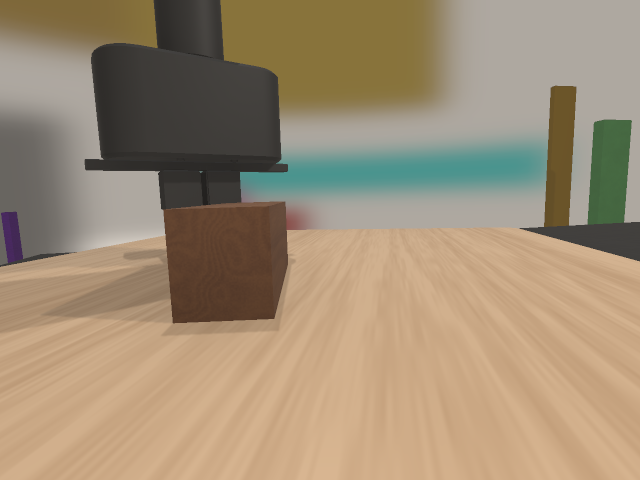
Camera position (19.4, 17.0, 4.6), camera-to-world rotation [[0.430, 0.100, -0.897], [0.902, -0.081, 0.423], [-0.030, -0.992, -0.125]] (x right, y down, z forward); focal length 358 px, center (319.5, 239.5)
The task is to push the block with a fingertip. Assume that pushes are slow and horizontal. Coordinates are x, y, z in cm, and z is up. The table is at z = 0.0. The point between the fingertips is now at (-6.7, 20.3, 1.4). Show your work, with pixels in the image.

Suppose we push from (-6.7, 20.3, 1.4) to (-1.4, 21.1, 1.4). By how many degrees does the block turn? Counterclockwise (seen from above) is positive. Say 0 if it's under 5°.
Center of mass: (244, 245)
Path: (205, 244) to (230, 253)
The line of the push goes through the center of mass.
The fingertip meets that side 59° from head-on, so it slides along it, and the force ends up left of the center of mass.
That turns it clockwise.
Answer: -9
